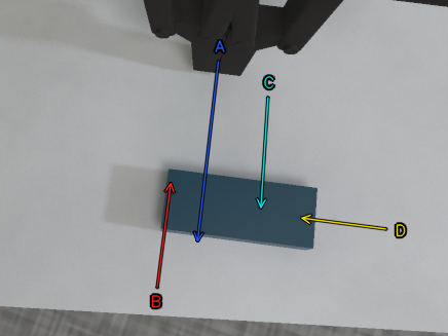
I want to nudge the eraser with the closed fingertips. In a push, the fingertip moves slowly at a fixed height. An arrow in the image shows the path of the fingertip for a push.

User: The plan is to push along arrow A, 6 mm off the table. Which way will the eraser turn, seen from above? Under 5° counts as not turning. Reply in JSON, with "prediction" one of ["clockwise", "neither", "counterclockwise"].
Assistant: {"prediction": "counterclockwise"}
